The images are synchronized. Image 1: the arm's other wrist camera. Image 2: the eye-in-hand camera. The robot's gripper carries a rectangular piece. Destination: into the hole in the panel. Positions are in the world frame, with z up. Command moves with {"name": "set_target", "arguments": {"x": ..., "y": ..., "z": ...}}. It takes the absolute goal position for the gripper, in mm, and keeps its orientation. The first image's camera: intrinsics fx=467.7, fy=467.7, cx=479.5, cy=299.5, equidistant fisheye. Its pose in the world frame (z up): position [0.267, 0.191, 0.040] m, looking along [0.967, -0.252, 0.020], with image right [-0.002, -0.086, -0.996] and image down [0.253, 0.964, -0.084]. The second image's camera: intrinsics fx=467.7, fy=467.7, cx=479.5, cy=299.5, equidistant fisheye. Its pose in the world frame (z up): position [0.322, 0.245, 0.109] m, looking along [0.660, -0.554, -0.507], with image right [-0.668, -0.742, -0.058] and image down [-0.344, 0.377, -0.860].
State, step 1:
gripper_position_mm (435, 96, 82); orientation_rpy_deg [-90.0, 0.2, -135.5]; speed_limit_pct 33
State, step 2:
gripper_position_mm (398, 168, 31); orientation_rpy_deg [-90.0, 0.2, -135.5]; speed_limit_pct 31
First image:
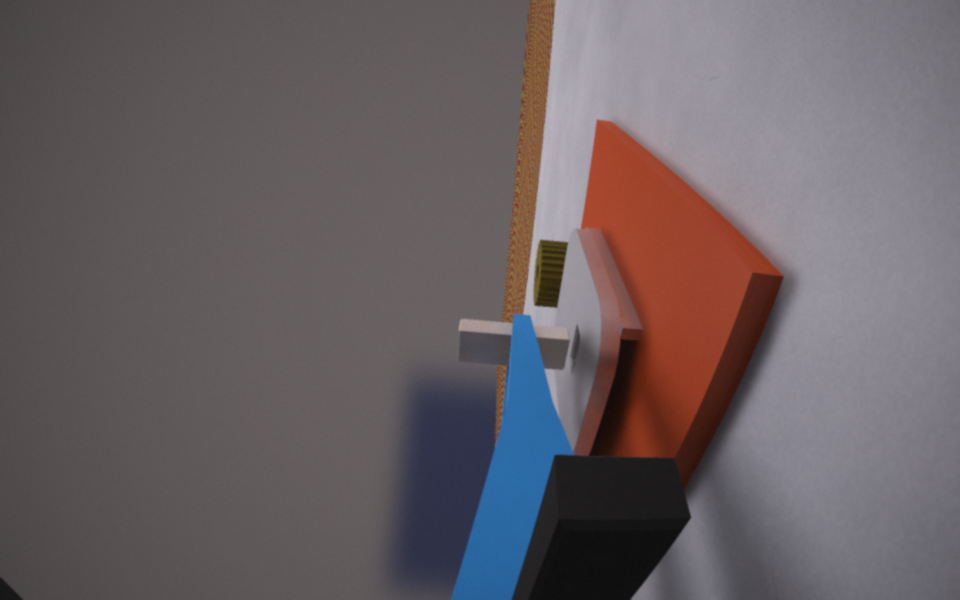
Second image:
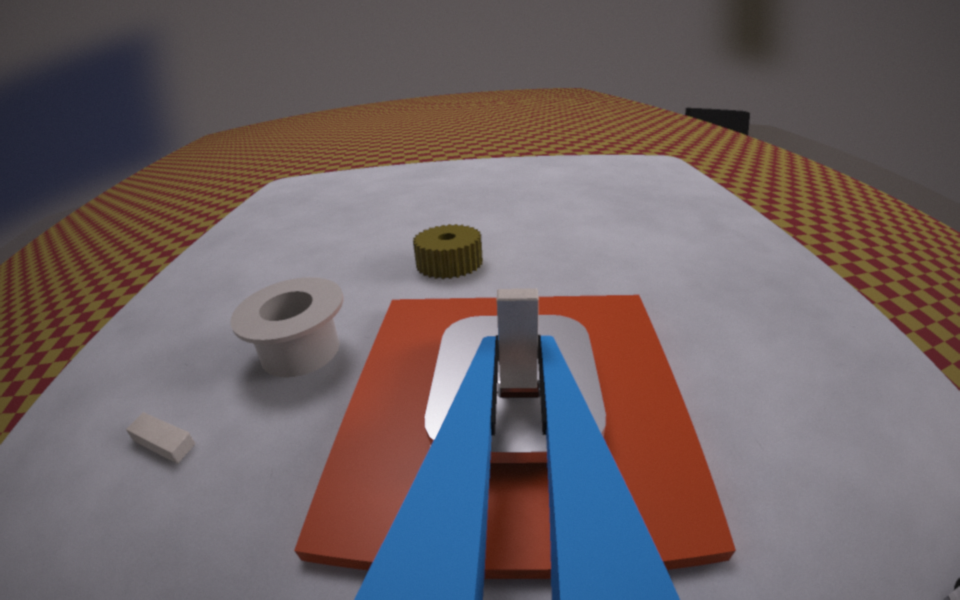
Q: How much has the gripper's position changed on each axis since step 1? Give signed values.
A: (-37, 72, -51)
